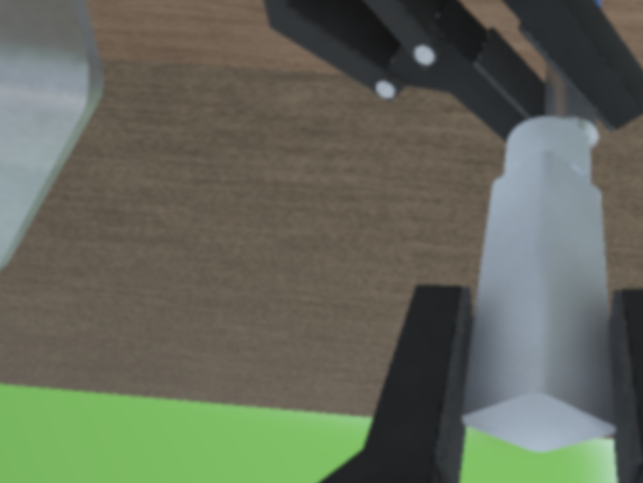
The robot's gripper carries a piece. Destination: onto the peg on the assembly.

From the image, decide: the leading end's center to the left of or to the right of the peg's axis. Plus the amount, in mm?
left, 5.5 mm
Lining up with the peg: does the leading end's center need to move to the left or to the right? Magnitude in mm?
right, 5.5 mm
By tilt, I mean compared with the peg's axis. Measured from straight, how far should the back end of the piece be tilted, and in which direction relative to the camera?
2°, away from the camera
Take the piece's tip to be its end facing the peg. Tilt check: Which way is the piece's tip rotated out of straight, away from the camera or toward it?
The tip is rotated 2° away from the camera.
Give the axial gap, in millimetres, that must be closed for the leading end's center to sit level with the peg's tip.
2.3 mm
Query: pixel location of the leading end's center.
(548, 147)
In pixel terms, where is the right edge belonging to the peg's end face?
(590, 142)
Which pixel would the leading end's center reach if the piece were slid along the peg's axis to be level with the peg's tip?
(548, 141)
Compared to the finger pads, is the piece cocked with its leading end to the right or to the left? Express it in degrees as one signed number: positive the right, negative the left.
+1
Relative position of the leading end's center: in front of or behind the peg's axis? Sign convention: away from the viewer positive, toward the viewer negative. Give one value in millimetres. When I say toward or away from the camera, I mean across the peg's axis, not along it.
-0.7
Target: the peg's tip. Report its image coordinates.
(571, 143)
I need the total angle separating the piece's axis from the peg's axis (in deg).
3 deg
